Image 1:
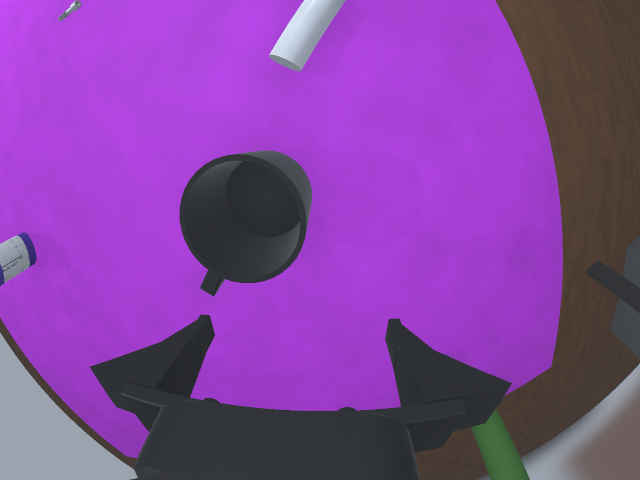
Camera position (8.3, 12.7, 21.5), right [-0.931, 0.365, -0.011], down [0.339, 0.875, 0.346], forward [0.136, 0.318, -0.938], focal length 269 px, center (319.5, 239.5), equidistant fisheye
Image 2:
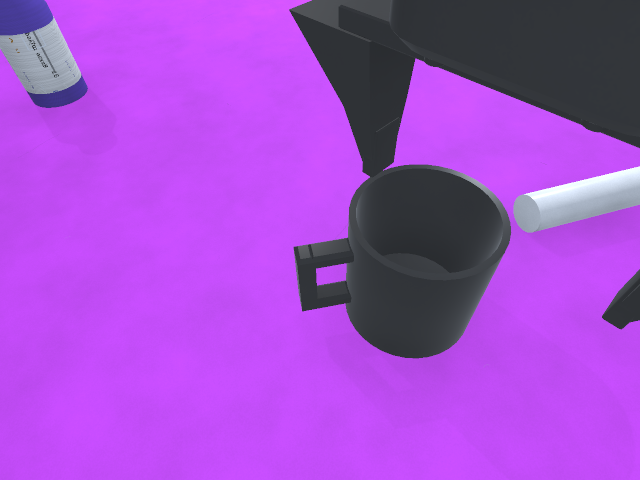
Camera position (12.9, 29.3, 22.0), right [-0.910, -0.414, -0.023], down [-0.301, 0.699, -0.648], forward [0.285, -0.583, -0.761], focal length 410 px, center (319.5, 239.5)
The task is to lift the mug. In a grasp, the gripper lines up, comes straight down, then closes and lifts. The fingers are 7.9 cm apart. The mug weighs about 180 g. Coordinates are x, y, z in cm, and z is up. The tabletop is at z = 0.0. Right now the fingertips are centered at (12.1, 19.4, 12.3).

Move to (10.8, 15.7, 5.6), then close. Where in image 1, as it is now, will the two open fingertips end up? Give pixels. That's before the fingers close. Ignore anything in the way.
(240, 207) and (367, 207)

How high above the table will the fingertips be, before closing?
5.6 cm

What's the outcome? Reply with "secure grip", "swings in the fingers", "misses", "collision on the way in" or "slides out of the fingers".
secure grip

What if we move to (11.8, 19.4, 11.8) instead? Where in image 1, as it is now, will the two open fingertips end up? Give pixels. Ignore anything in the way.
(220, 318) and (389, 321)

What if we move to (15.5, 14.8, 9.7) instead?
(144, 243) and (280, 244)
